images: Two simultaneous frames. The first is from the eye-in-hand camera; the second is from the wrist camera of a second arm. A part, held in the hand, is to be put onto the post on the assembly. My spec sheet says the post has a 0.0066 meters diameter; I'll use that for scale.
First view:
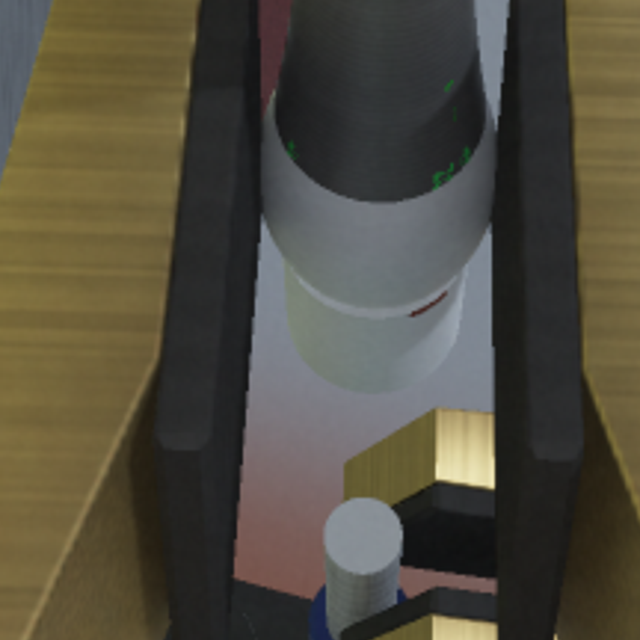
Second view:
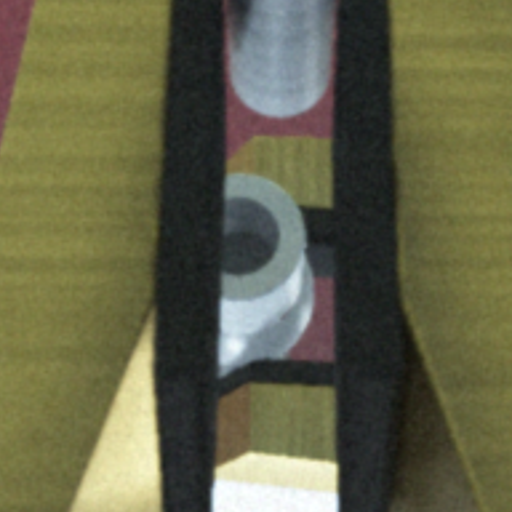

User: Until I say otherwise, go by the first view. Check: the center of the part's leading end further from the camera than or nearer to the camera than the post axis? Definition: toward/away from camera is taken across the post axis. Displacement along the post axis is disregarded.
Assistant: further

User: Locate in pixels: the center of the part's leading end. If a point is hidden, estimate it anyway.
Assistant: (373, 313)

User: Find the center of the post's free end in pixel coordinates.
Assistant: (363, 535)

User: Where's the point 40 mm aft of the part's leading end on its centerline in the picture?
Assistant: (383, 24)

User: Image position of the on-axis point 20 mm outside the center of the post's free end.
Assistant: (365, 465)

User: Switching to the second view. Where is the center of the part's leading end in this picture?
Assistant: (239, 236)

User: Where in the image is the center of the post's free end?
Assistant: (280, 69)

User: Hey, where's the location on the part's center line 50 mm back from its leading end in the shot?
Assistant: (246, 347)

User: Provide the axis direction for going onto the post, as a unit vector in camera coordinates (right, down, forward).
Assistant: [0.07, -0.31, -0.95]

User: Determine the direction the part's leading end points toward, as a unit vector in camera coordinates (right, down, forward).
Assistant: [0.07, -0.31, -0.95]

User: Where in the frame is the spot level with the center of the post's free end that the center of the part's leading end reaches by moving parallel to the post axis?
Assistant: (228, 72)

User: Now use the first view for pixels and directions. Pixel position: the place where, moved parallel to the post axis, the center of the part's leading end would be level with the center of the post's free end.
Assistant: (367, 496)

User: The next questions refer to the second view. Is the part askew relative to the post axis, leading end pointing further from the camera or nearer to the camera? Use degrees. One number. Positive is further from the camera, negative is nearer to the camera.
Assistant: 0.0
